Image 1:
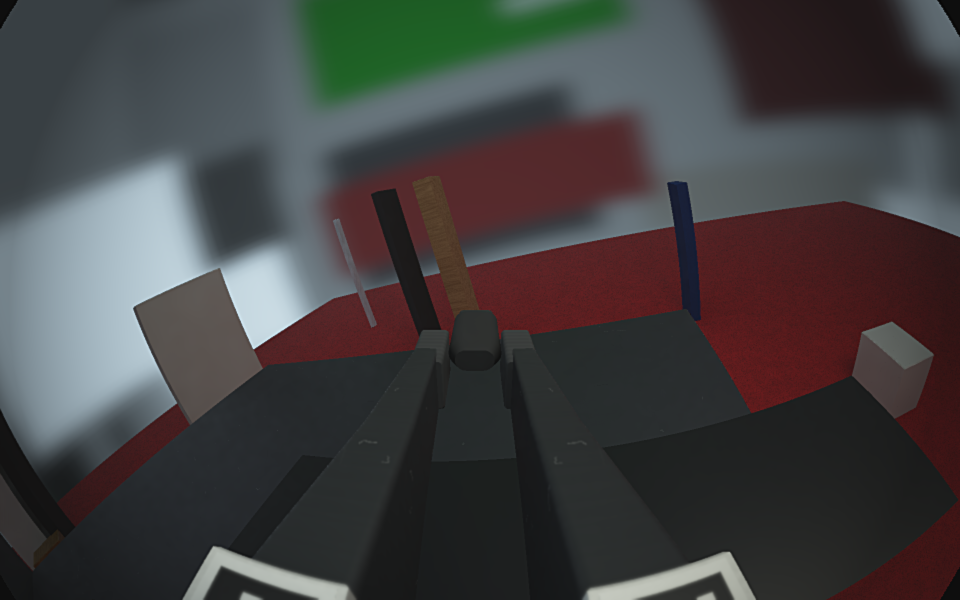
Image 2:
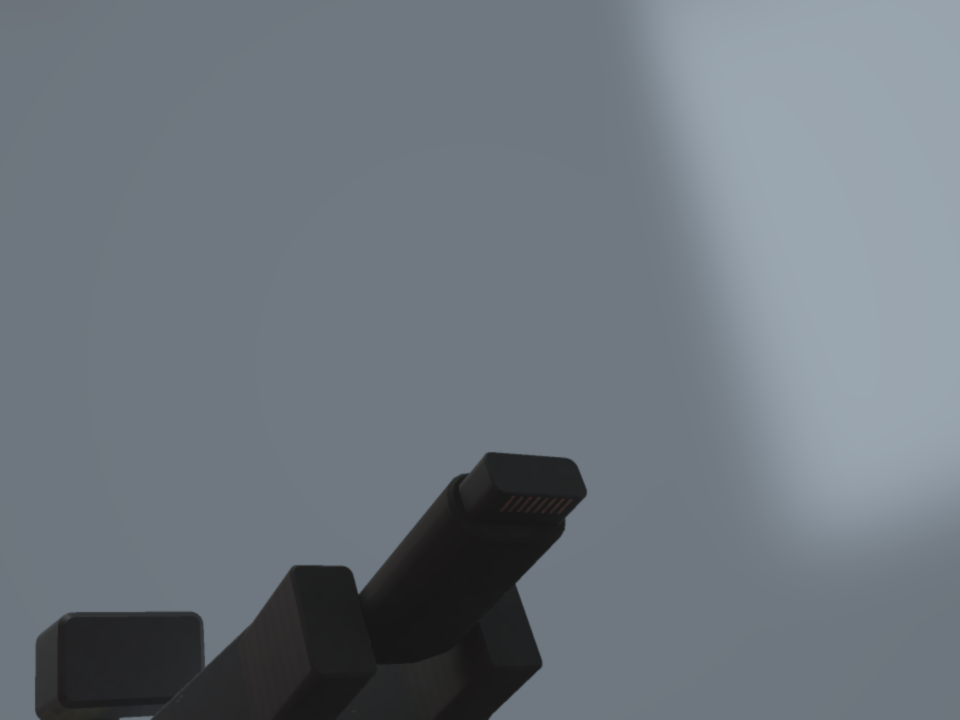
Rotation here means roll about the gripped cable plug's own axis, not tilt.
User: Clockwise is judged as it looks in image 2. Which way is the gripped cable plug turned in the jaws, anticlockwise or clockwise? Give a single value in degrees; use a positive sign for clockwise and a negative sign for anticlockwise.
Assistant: 0
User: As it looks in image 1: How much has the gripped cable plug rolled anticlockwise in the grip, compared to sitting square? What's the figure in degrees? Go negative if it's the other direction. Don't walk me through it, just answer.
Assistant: 0
